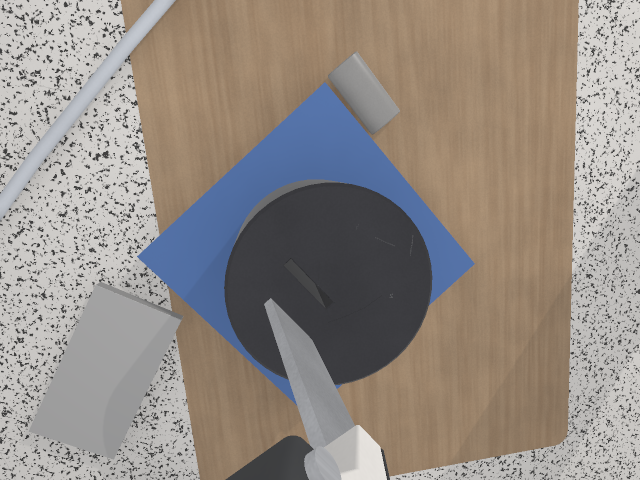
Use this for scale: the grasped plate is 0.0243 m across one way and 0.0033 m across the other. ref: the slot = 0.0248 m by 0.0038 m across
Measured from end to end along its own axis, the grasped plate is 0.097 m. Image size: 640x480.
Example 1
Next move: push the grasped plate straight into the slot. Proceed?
Not yet. Swing the grasped plate's rear end 6 deg left and 7 deg toward the camera, pivoting on its leading end. Roll it 2 deg counterclockwise, as seen from its rear end. Move the grasped plate 11.1 mm right and 9.0 mm toward the camera. Then slide it straight in.

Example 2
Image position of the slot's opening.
[308, 284]

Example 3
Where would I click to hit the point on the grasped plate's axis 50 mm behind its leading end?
[325, 408]

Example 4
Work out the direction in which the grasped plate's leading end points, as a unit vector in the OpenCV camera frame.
[-0.26, -0.26, 0.93]

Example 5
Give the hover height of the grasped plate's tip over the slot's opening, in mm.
9.6 mm

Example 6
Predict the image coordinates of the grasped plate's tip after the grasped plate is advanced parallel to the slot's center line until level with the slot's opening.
[287, 313]
